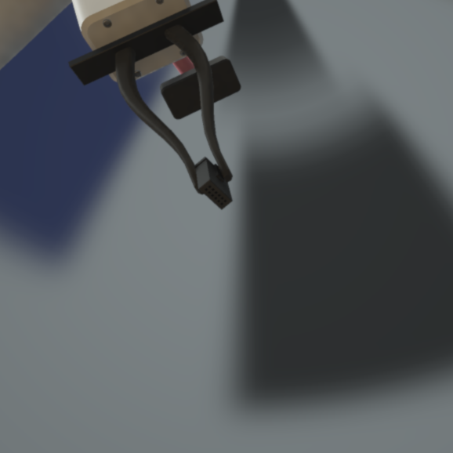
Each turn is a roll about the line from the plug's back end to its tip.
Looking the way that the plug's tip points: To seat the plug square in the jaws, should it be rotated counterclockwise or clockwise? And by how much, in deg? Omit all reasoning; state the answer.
Counterclockwise, 17°
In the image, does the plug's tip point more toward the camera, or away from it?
Toward
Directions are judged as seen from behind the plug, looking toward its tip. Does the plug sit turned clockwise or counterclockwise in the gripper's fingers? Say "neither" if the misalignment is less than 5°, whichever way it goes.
Clockwise
